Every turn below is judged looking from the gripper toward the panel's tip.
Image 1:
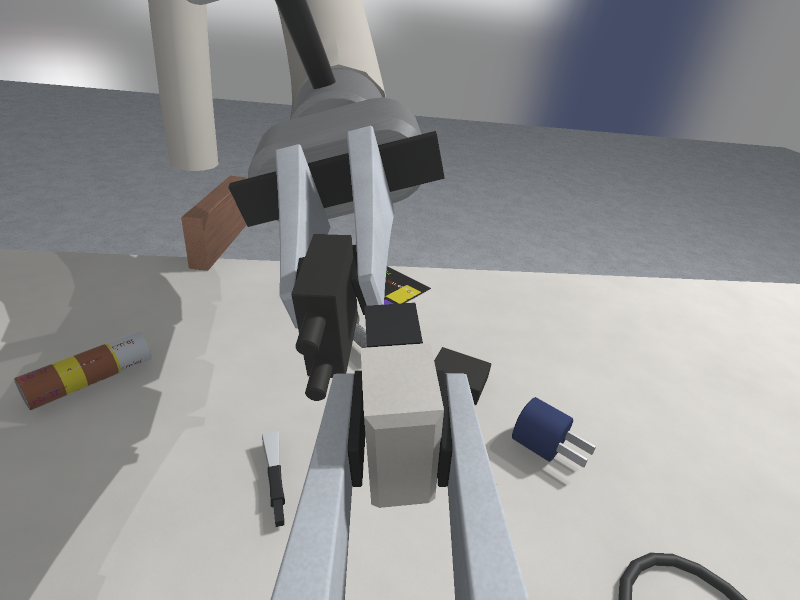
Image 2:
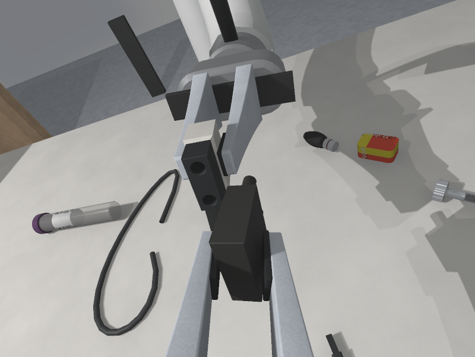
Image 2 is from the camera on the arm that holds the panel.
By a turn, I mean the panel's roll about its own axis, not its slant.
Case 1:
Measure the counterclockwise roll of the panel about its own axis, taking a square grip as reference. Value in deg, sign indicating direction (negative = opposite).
13
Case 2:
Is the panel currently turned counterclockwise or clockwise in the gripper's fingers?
Counterclockwise
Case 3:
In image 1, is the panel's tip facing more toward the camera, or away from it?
Toward
